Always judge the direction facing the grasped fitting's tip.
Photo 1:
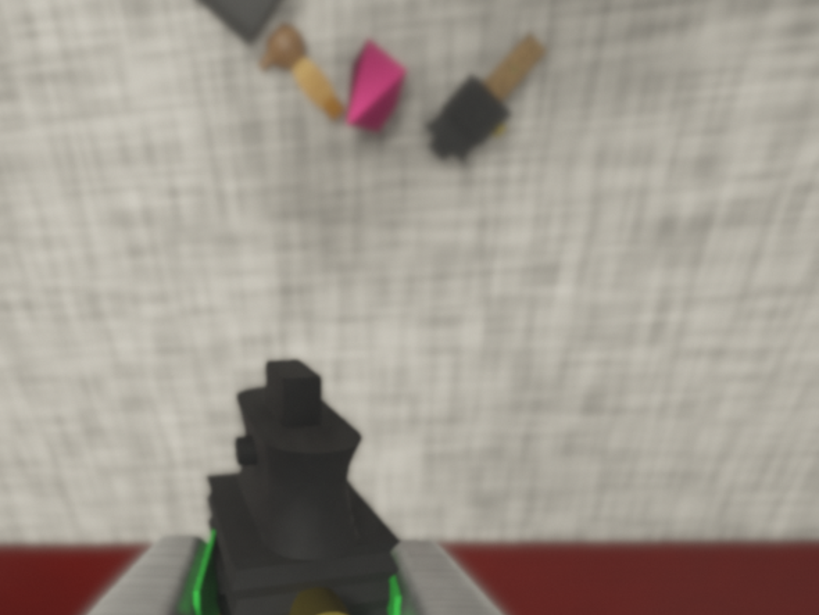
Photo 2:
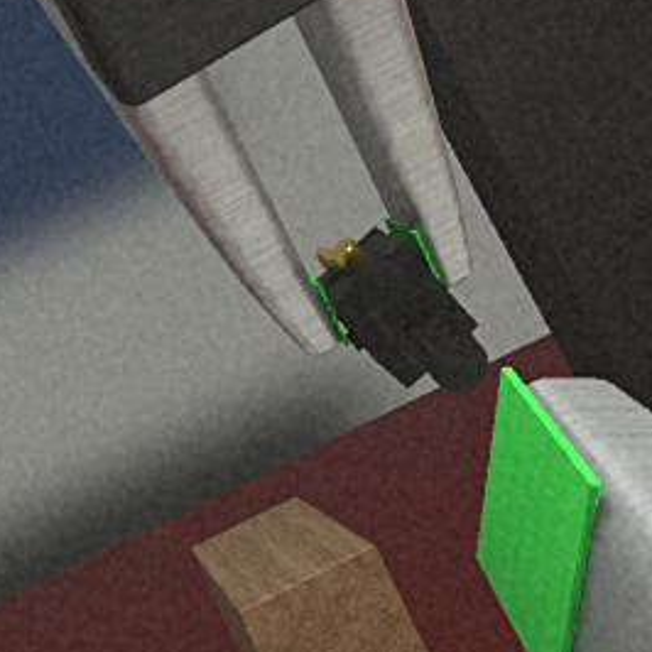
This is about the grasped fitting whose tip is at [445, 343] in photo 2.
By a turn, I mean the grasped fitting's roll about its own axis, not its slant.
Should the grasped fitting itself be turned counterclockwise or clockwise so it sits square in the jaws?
Clockwise

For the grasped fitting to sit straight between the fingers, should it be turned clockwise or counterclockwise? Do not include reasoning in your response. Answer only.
Clockwise
